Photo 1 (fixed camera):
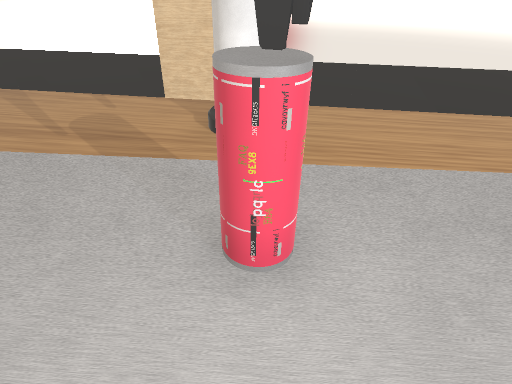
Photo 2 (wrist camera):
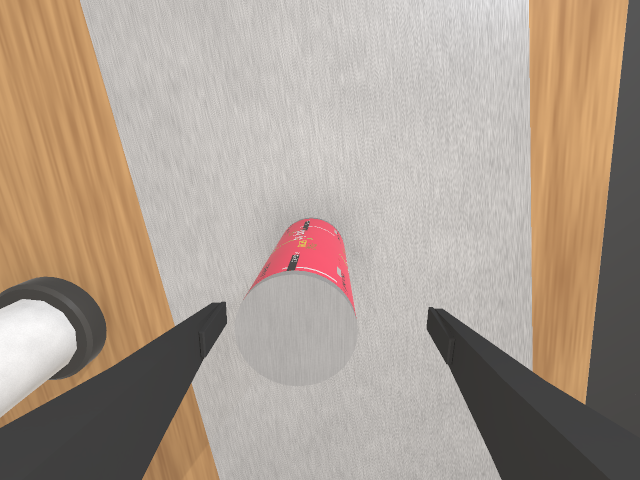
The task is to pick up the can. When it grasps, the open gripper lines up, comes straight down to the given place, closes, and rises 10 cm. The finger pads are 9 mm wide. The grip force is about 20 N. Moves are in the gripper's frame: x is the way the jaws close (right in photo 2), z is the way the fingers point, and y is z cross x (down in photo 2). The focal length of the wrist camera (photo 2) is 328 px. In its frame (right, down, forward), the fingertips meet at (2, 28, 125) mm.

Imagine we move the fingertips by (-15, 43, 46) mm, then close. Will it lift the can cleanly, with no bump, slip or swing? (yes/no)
no

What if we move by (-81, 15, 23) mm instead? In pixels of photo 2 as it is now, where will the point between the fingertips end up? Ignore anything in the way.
(151, 318)

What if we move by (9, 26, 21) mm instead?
(346, 346)

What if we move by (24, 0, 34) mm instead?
(378, 284)

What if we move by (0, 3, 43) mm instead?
(326, 281)
